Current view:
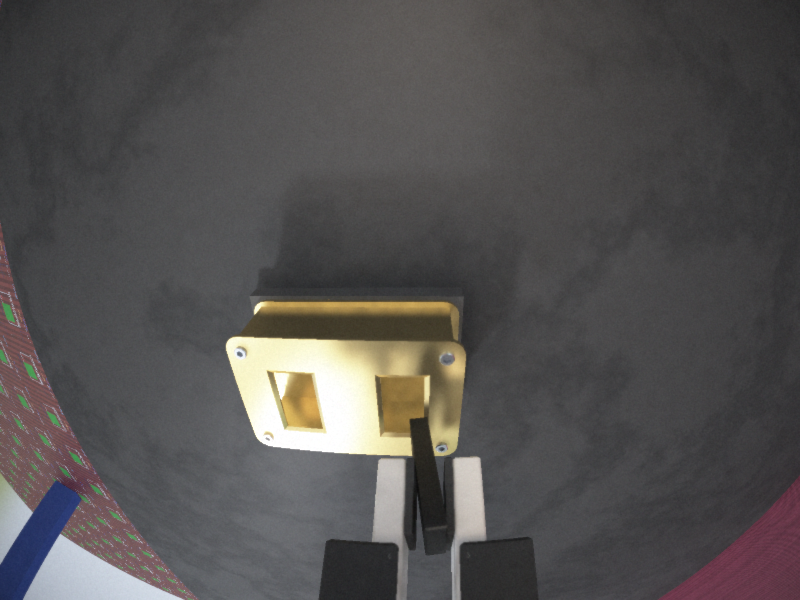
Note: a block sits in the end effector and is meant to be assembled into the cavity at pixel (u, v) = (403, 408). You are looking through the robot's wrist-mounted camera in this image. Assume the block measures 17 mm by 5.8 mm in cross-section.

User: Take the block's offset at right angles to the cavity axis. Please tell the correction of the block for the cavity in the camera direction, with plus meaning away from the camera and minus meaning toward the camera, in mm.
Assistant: -11 mm
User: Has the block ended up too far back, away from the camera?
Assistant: Yes
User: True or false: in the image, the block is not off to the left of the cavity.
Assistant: True
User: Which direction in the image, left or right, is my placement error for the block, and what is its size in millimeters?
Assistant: Right, 6 mm
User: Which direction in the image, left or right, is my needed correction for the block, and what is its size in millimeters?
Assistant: Left, 6 mm
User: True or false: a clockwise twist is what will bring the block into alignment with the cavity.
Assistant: True
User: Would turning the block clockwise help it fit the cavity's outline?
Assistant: Yes.
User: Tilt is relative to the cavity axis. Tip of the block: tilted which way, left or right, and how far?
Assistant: 7° to the left
